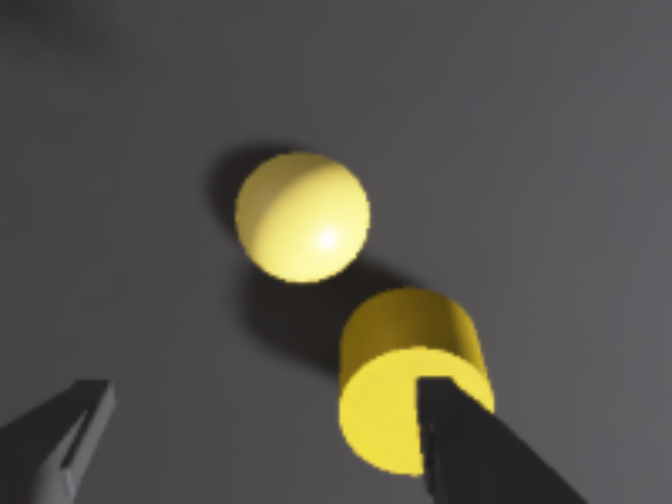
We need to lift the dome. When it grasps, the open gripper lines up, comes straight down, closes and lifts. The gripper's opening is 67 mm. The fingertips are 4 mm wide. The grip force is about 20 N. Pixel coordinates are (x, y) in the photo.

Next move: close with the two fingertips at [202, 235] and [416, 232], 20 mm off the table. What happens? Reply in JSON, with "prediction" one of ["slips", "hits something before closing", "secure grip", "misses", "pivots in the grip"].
{"prediction": "slips"}
